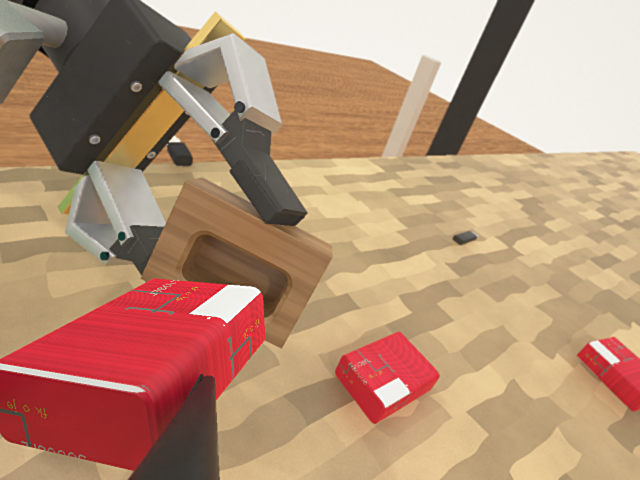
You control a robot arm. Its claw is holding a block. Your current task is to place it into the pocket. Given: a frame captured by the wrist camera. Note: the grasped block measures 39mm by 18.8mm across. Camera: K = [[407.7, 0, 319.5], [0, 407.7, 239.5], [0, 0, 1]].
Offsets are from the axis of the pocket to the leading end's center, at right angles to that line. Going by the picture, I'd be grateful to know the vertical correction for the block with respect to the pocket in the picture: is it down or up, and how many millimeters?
Down, 3.1 mm
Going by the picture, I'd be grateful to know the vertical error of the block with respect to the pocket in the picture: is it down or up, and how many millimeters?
Up, 3.1 mm
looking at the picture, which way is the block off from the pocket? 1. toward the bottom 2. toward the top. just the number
2
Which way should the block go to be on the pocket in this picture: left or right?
left
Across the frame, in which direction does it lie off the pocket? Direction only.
right
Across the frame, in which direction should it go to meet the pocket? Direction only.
left
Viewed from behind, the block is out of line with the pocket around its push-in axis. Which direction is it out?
Counterclockwise
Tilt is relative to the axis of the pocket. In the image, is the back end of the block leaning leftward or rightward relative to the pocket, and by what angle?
Leftward, 14°
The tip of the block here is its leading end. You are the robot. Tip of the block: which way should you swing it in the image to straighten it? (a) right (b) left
b
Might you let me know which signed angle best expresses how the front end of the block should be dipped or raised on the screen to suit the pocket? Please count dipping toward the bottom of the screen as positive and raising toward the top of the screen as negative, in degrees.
+3°
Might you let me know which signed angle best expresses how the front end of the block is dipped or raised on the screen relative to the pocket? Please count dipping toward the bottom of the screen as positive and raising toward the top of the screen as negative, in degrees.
-3°
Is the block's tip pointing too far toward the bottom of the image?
No
